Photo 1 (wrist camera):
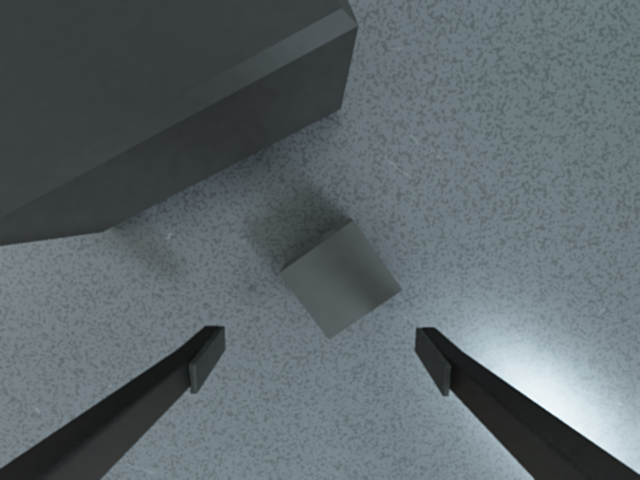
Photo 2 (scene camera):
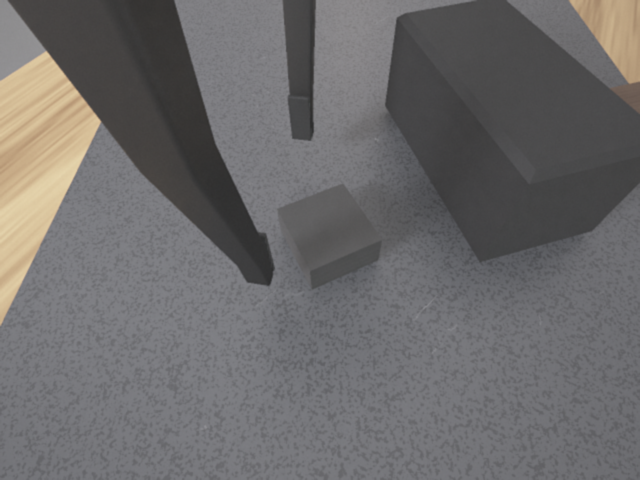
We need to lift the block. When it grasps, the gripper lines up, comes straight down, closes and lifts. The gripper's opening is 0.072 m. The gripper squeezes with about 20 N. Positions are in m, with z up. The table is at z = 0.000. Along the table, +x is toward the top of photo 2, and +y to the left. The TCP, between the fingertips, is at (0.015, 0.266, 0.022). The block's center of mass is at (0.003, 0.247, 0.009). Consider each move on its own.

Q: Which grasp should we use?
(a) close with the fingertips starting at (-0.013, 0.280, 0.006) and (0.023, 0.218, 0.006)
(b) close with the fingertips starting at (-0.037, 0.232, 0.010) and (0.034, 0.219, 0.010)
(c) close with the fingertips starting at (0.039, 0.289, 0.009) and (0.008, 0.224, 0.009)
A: (a)

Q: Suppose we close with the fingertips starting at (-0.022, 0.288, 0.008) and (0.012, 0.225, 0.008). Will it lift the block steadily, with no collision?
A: Yes

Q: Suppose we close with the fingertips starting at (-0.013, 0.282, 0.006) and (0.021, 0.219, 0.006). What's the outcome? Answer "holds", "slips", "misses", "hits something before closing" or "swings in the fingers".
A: holds

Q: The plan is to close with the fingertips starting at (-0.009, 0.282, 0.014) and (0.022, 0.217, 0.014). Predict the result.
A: It's held firmly, and lifts cleanly.

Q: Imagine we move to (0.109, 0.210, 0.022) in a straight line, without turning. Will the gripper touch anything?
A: No.

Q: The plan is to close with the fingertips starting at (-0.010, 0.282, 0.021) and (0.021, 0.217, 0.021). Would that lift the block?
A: No.

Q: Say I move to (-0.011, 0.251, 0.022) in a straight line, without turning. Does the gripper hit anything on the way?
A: No

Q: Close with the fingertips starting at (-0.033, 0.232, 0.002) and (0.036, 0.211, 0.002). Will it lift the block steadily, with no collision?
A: No.

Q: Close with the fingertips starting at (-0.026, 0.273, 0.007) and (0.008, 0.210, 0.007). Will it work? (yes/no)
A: yes

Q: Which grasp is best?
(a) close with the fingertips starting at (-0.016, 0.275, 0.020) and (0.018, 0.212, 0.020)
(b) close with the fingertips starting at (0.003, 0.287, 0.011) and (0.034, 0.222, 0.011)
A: (b)

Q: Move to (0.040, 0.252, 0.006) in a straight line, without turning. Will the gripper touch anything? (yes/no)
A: yes
